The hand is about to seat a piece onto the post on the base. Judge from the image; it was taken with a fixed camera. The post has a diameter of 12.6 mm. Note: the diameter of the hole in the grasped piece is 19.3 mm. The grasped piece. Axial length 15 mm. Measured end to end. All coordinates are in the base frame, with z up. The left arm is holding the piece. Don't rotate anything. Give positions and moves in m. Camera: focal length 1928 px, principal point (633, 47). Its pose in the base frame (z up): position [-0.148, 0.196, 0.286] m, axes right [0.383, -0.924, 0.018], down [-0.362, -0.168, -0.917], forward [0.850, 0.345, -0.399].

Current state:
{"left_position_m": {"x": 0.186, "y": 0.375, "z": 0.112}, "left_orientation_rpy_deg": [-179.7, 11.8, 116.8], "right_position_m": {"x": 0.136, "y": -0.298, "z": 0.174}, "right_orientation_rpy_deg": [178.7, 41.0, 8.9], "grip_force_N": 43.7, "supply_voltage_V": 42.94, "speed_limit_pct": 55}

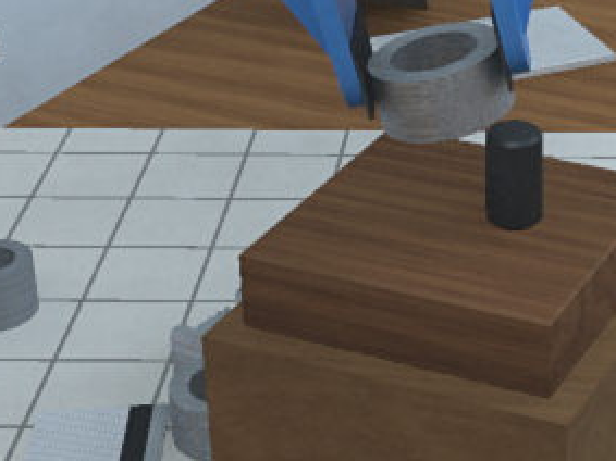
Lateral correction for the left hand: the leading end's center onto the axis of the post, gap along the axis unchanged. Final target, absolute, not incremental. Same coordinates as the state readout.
{"x": 0.189, "y": 0.361, "z": 0.112}
